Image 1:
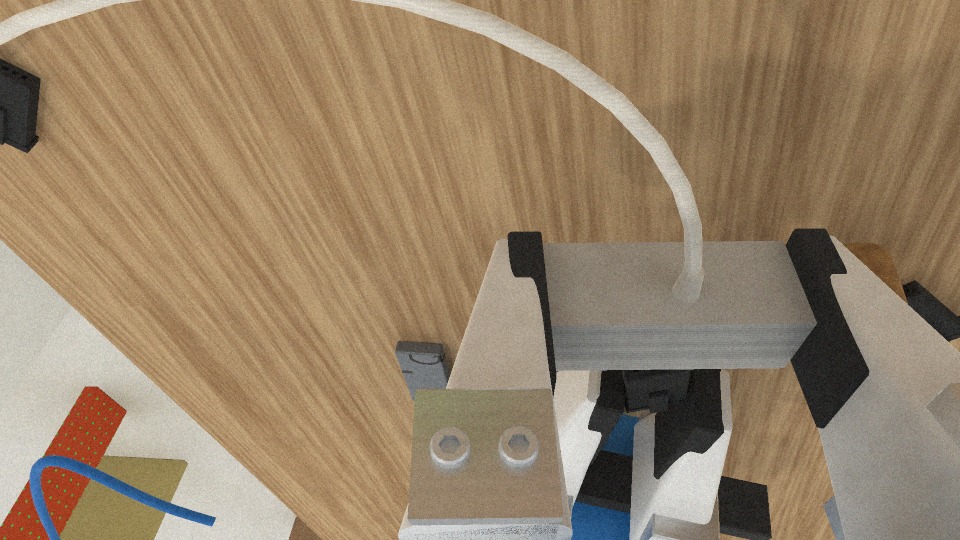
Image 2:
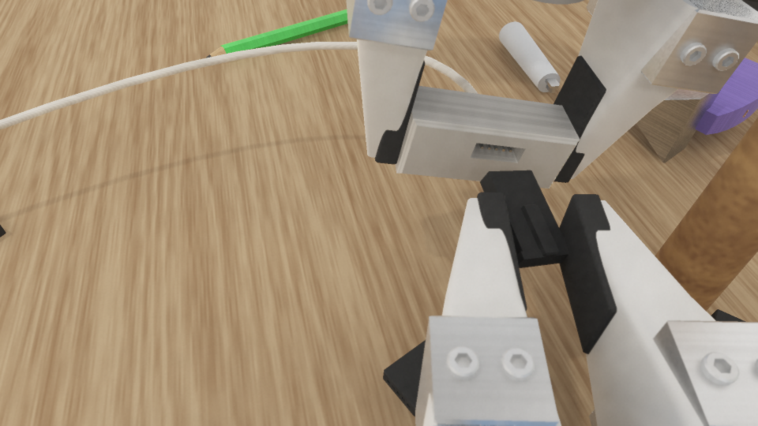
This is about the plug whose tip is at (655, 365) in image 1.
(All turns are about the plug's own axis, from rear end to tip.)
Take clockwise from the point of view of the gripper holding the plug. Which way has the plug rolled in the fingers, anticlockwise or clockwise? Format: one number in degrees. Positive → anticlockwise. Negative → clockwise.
-19
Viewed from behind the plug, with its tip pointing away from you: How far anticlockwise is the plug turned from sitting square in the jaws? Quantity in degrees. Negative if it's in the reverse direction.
-19
